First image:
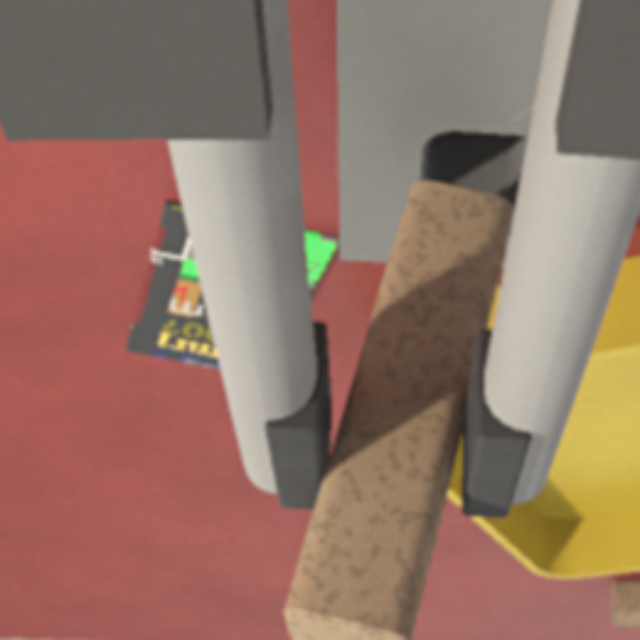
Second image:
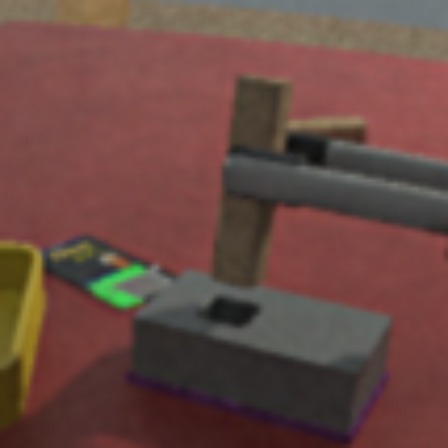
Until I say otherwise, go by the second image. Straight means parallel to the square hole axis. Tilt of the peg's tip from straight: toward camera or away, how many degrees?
Toward, 11°
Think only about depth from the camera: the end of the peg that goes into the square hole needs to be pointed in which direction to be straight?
Away from the camera
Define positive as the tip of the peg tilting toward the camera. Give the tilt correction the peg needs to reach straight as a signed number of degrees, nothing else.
-11
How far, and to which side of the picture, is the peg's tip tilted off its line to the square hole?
4° to the left
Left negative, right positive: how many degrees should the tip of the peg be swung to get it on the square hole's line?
4°
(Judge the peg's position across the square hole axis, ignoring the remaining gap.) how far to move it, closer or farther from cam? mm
closer, 2.9 mm
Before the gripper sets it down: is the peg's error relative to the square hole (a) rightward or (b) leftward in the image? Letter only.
a
